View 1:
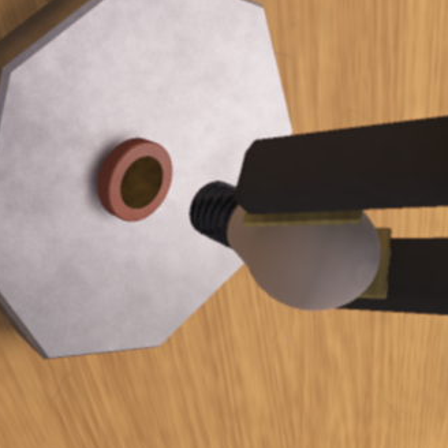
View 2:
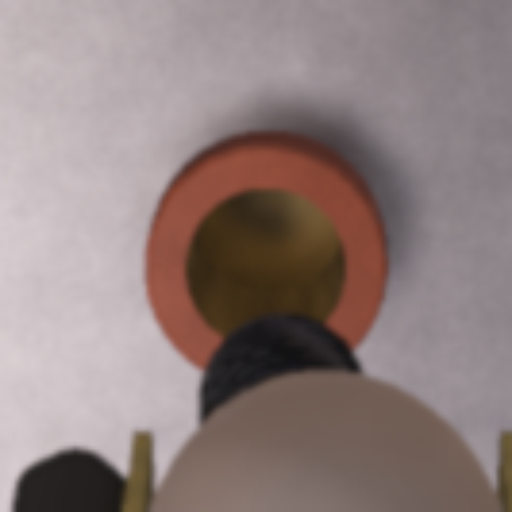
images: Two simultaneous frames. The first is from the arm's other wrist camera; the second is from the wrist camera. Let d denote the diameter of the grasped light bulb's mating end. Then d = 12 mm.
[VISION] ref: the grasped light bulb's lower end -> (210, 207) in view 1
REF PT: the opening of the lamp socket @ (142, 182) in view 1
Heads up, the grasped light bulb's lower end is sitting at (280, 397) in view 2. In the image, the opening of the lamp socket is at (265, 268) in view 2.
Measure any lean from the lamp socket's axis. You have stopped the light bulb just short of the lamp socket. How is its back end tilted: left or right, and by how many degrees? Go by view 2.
Right, 7°

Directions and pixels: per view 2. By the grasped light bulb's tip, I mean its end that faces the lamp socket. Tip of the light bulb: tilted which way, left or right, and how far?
7° to the left

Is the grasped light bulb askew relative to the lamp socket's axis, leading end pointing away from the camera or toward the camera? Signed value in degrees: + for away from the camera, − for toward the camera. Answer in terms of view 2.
4

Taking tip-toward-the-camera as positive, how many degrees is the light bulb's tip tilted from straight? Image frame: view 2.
-4 degrees

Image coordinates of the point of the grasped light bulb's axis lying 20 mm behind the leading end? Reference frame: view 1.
(285, 239)

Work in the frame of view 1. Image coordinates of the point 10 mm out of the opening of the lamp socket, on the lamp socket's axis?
(171, 195)

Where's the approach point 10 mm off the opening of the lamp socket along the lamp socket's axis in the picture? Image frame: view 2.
(260, 319)

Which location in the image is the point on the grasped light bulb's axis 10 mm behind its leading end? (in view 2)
(296, 459)

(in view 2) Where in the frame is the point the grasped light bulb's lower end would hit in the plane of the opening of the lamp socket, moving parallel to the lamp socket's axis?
(288, 270)

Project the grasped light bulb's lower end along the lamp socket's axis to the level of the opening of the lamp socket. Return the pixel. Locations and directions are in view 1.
(139, 177)
